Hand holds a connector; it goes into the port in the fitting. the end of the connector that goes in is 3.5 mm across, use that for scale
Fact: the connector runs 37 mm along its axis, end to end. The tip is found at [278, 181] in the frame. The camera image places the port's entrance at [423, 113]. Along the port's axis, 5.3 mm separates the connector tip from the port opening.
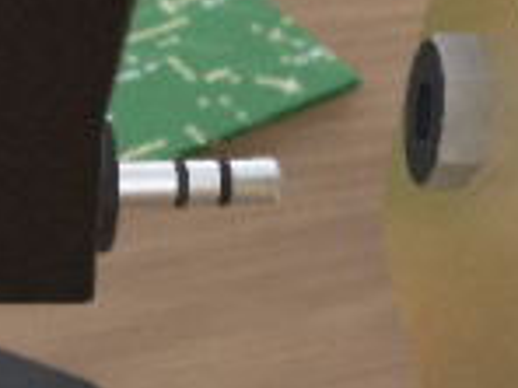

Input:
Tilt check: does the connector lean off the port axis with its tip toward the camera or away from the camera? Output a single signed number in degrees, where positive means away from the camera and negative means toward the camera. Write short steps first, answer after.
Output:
If it were straight, the connector would be seen about 79° from end-on
It's seen about 73° from end-on
Its back end leans 79 - 73 = 6° toward the camera, so its tip points away from the camera
So: 6
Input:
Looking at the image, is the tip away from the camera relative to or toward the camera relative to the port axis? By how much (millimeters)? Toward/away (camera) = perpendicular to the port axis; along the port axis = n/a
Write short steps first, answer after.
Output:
Tip at [278, 181], port at [423, 113]
Gap along the axis ≈ 5.3 mm
Pushed straight in, it lands at [343, 181]
Its miss has a component of 76.2 px away from the camera
Scale that way ≈ 3.5 px/mm
Offset = 76.2 / 3.5 = 21.8 mm
So: away, 21.8 mm
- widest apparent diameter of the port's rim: 64 px
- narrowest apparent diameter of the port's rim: 17 px
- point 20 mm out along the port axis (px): [125, 114]
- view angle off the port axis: 74°
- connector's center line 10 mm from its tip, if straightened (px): [153, 182]
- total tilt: 6°
